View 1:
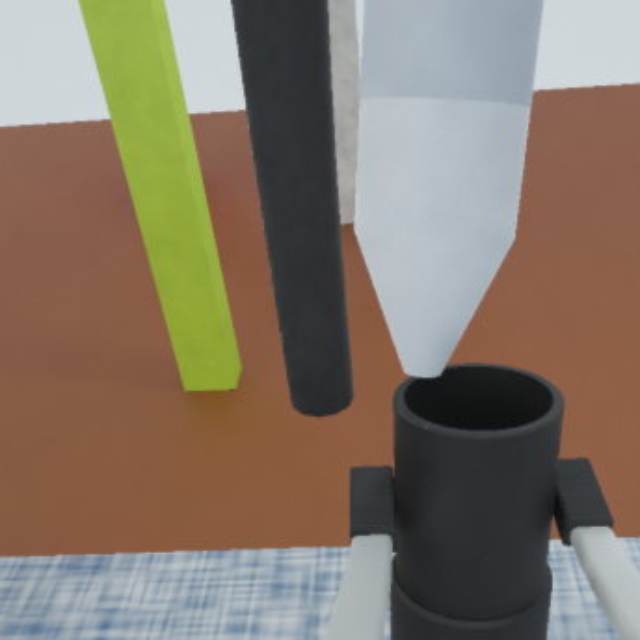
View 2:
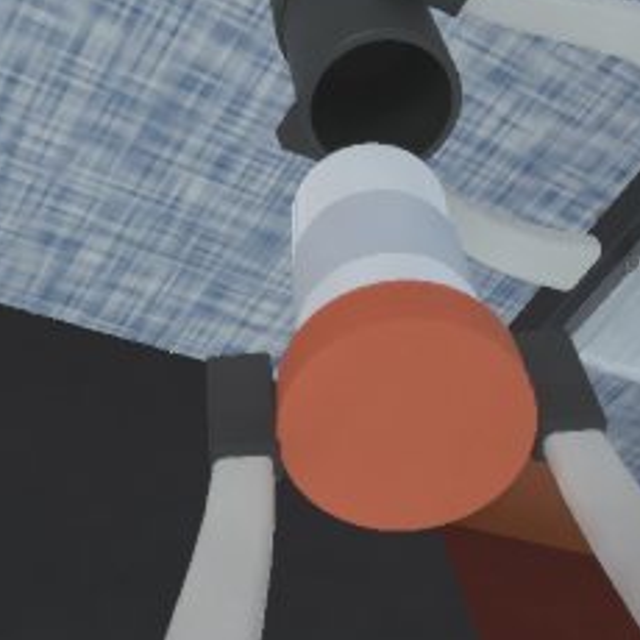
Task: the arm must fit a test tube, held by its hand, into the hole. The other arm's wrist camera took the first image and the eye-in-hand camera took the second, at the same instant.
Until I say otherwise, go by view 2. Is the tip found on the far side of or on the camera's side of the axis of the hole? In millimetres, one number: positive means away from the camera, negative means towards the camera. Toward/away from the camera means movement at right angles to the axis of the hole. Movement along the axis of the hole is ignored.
7.4
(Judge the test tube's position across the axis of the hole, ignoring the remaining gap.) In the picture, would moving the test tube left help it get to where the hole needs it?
No
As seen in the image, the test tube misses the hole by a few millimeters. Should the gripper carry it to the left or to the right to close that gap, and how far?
To the right, 7.0 mm
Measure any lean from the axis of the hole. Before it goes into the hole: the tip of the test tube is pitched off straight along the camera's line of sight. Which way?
Away from the lens
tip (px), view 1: [422, 372]
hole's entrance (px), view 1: [477, 395]
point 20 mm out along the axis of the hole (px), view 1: [482, 289]
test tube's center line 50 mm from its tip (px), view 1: [448, 59]
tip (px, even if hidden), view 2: [359, 165]
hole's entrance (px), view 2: [381, 107]
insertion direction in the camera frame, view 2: [-0.05, -0.64, 0.76]
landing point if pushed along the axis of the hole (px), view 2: [355, 151]
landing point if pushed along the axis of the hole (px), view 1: [422, 399]
